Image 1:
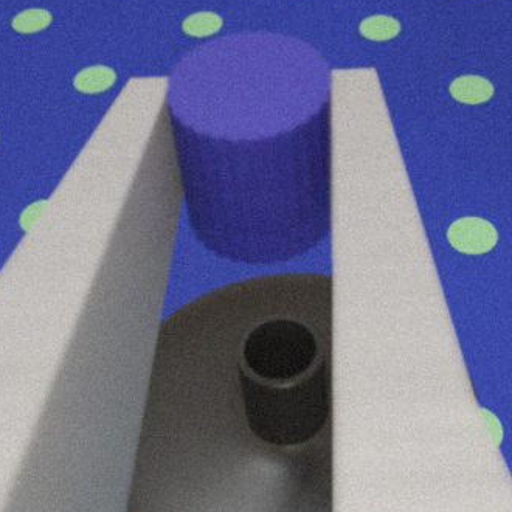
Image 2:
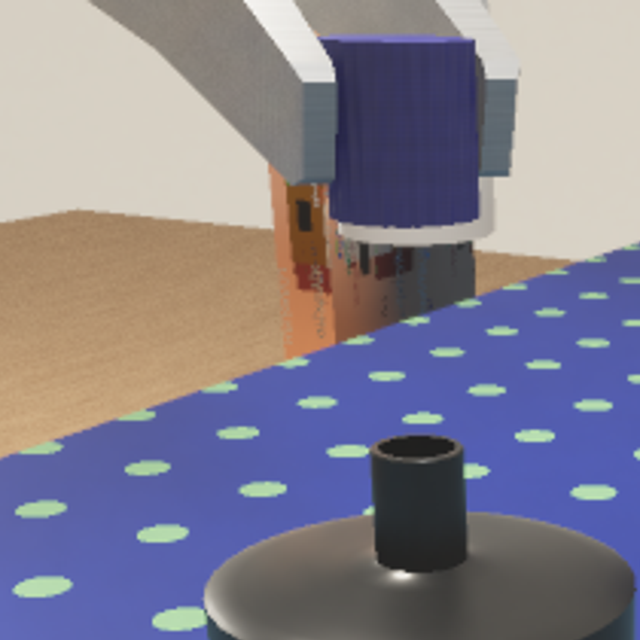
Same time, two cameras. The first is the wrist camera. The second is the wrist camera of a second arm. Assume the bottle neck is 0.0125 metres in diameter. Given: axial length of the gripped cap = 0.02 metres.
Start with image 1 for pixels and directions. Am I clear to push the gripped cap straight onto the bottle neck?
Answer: Yes. It's lined up and straight, so guide it straight on.
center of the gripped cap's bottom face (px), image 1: (263, 207)
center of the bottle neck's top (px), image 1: (280, 348)
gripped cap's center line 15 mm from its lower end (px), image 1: (252, 115)
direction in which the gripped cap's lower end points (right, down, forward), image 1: [0.06, 0.71, 0.70]
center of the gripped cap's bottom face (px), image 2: (405, 216)
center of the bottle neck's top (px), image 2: (416, 446)
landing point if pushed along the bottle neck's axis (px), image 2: (416, 447)
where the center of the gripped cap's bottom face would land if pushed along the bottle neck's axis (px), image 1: (280, 348)
